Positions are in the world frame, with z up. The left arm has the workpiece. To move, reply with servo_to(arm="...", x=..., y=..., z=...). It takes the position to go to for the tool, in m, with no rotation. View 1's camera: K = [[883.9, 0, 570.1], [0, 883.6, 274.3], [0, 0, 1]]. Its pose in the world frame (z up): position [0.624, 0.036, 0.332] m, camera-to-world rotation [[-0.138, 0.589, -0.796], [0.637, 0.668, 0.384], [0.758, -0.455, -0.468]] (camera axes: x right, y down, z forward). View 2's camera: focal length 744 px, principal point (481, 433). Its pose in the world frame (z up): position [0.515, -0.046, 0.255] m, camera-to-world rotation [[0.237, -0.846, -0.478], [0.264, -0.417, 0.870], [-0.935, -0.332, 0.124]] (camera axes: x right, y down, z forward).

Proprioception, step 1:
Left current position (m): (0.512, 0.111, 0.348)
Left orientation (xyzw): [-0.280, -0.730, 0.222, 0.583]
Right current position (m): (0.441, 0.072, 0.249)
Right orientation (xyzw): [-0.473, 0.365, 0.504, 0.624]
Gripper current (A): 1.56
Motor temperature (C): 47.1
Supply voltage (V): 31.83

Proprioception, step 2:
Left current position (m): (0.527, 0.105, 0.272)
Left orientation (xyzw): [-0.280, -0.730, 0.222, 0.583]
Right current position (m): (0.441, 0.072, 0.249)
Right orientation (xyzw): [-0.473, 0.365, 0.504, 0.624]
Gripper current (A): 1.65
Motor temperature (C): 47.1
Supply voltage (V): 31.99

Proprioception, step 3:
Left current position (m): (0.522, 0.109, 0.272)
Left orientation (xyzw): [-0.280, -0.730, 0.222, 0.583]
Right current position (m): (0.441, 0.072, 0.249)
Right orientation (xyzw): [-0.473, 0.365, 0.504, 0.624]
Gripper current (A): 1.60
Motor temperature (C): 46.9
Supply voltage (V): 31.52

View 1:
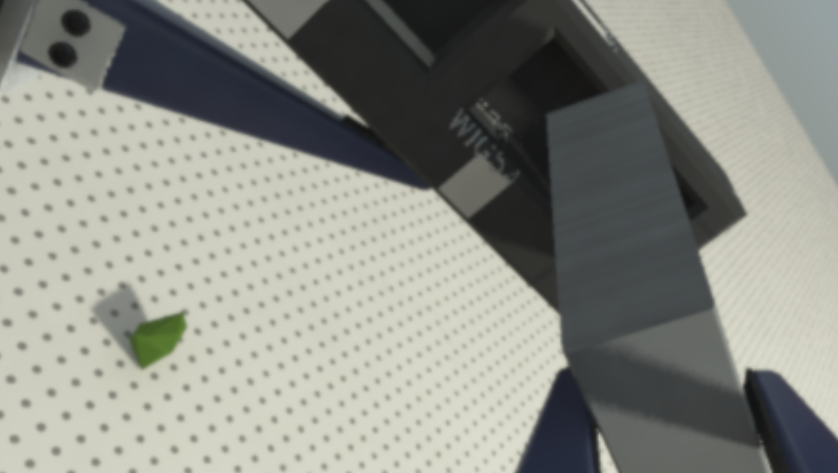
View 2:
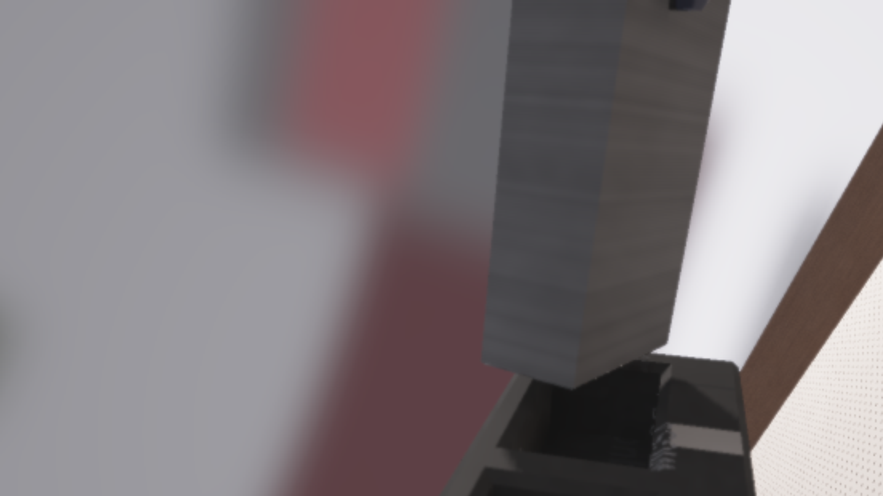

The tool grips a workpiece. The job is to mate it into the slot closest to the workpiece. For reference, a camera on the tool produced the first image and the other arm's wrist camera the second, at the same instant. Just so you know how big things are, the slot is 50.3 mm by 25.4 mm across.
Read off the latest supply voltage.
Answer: 31.52 V
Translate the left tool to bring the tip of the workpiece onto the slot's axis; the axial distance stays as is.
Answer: servo_to(arm="left", x=0.523, y=0.100, z=0.267)
